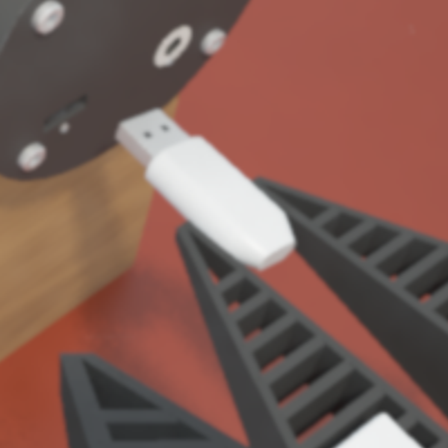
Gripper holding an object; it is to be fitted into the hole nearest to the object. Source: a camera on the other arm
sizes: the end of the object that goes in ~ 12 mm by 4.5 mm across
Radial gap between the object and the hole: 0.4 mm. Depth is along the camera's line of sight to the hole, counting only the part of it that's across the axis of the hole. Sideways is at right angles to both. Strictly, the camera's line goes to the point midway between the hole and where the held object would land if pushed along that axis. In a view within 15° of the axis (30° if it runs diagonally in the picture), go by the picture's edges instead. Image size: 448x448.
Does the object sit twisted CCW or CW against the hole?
It sits twisted 14° CW.
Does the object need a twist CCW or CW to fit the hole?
It needs a 14° twist CCW.
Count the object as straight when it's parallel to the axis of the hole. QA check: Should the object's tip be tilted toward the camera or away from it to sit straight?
The tip should be tilted 5° toward the camera.
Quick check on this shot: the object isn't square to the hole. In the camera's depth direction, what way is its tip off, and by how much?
Away from the camera, 5°
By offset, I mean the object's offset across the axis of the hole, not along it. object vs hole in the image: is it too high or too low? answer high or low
high
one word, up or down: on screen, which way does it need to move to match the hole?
down
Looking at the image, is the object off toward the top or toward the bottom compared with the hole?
It's off toward the top of the image.
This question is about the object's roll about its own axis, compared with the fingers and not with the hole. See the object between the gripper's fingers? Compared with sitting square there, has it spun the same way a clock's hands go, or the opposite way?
It has spun the same way as a clock's hands, by 14°.
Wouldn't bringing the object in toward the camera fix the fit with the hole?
Yes
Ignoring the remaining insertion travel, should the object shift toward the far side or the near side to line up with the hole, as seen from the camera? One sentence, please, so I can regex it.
It should shift toward the near side.
